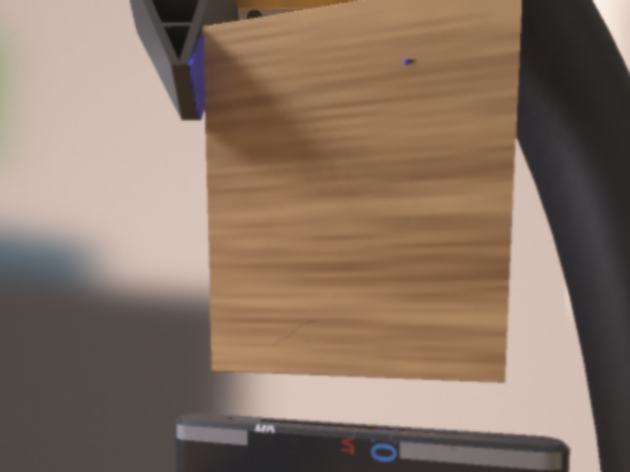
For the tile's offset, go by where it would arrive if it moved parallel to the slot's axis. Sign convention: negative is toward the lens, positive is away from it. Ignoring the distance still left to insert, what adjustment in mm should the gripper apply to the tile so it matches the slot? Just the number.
5.3
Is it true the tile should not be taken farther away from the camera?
No
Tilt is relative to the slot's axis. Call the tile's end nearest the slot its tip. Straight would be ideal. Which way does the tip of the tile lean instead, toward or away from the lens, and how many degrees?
Away from the lens, 2.9°
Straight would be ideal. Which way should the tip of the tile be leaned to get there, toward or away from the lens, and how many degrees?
Toward the lens, 2.9°
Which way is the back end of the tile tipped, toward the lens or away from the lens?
Toward the lens
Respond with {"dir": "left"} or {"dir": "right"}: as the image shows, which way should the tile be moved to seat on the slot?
{"dir": "right"}
